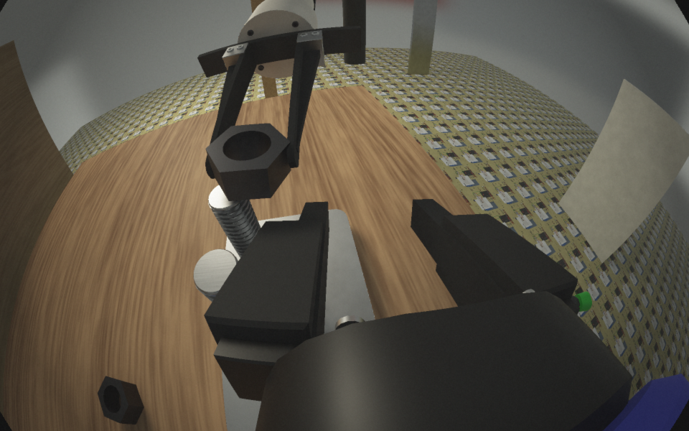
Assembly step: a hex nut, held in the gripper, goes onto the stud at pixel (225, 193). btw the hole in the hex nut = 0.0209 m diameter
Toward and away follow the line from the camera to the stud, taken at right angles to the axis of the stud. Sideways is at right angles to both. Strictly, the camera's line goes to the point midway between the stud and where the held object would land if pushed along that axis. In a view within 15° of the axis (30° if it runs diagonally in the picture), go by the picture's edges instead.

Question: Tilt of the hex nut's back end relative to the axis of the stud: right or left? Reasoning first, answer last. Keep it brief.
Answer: Bottom at (251, 173)
10 mm back along its center line: (248, 157)
If it were straight, that would be at (246, 156)
The difference has a component of 2.0 px right
At about 2.26 px/mm, that's 2.0 / 2.26 = 0.9 mm
Its back end leans asin(0.9 / 10) = 5° that way, so its bottom points left
Answer: Right
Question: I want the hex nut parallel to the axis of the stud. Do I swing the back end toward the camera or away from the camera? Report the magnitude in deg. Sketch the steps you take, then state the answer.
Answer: Bottom at (251, 173)
10 mm back along its center line: (248, 157)
If it were straight, that would be at (246, 156)
The difference has a component of 1.5 px toward the camera
At about 1.19 px/mm, that's 1.5 / 1.19 = 1.3 mm
Its back end leans asin(1.3 / 10) = 7° that way, so its bottom points away from the camera
Answer: Away, 7°
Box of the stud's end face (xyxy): [208, 181, 243, 208]
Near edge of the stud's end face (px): (229, 205)
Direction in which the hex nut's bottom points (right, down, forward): [-0.13, 0.61, 0.78]
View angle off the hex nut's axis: 48°
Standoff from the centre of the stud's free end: 5.0 mm
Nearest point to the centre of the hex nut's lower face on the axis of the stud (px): (222, 186)
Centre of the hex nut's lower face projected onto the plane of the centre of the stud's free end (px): (254, 181)
